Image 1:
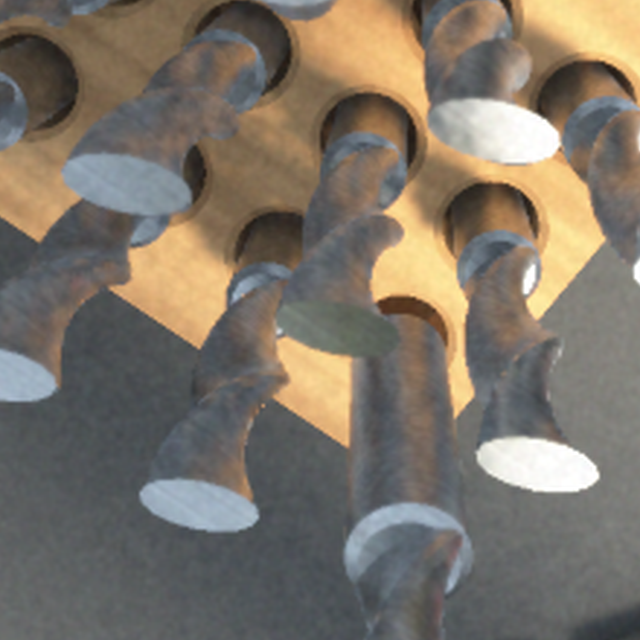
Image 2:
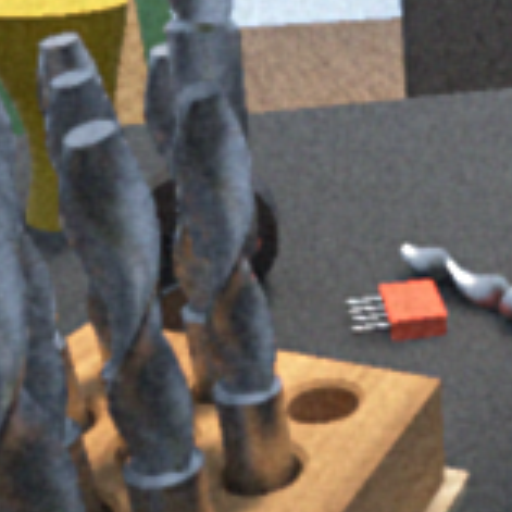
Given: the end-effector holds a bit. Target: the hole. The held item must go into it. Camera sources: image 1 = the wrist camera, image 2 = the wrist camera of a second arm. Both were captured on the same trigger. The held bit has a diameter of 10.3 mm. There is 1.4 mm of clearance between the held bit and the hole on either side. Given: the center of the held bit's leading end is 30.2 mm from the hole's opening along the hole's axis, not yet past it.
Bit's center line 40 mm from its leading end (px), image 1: [410, 596]
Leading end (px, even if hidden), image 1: [398, 352]
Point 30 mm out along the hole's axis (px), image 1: [397, 452]
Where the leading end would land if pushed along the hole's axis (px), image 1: [401, 257]

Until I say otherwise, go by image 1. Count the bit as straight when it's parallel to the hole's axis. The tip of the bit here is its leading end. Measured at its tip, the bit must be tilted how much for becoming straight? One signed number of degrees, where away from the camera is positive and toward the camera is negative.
+3°

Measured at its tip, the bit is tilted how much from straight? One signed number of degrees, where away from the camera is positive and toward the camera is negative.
-3°
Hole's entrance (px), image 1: [401, 342]
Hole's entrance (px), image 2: [322, 400]

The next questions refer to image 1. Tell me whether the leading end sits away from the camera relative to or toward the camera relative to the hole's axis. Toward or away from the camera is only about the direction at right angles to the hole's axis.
Toward

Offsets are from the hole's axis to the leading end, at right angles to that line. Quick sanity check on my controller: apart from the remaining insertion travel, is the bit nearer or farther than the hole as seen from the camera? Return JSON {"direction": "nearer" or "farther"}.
{"direction": "nearer"}
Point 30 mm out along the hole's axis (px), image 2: [304, 247]
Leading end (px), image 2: [226, 255]
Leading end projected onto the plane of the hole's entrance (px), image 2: [251, 411]
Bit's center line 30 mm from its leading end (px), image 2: [206, 64]

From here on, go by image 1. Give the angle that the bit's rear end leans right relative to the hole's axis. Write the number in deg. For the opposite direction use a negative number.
2

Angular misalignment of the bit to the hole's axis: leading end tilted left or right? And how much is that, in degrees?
Left, 2°
